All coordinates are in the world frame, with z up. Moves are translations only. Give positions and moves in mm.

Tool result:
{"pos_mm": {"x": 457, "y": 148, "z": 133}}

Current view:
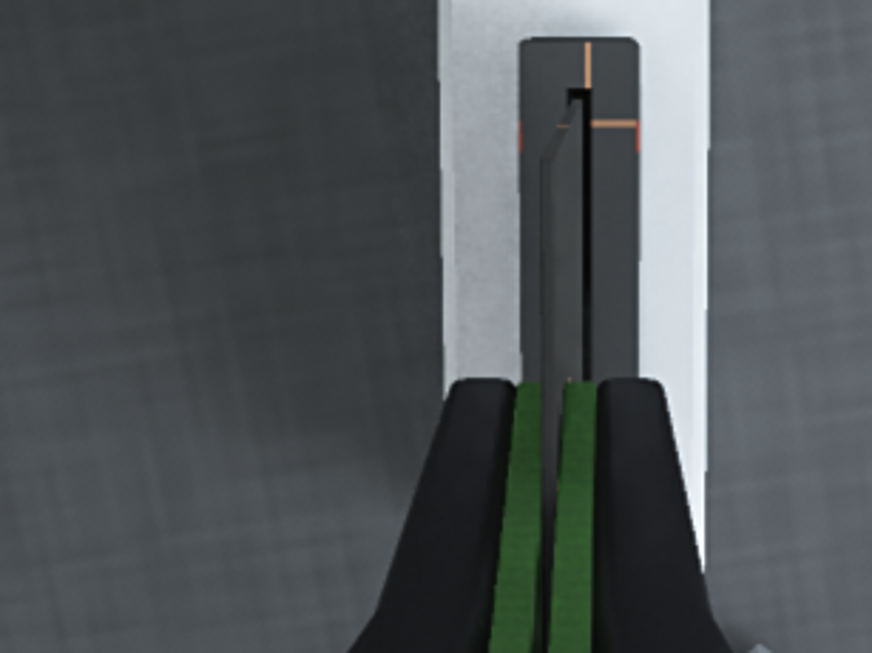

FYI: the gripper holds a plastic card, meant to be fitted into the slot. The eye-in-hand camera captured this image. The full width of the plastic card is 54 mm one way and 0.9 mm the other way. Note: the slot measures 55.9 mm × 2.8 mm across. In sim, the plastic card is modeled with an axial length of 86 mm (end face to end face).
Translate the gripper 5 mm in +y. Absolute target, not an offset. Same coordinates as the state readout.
{"x": 457, "y": 153, "z": 133}
